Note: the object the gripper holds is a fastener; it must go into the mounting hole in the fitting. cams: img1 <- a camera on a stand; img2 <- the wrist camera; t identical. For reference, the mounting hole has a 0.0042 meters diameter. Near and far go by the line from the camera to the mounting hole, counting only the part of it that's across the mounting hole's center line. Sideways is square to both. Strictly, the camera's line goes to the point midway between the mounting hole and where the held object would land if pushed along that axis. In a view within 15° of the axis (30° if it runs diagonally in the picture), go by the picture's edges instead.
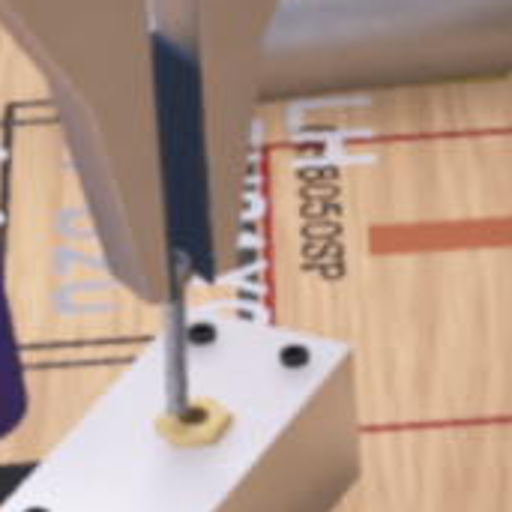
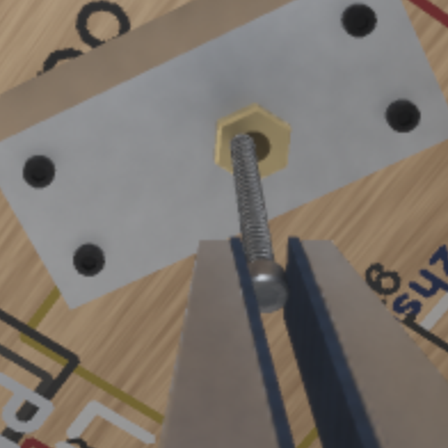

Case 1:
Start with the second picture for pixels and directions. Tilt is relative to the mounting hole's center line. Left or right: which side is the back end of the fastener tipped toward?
Left
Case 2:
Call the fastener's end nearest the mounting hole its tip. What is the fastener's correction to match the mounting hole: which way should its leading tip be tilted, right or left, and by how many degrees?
Left, 6.1 degrees
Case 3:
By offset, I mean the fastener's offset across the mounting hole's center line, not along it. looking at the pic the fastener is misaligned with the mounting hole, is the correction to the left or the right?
to the right
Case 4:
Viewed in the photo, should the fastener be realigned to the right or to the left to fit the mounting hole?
Right
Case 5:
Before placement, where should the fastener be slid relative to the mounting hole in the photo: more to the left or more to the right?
It should be slid more to the right.
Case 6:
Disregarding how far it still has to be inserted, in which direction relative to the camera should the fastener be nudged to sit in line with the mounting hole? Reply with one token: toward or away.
away
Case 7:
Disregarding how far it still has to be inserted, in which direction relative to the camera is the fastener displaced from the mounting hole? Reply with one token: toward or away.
toward
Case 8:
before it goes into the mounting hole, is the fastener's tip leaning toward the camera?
yes
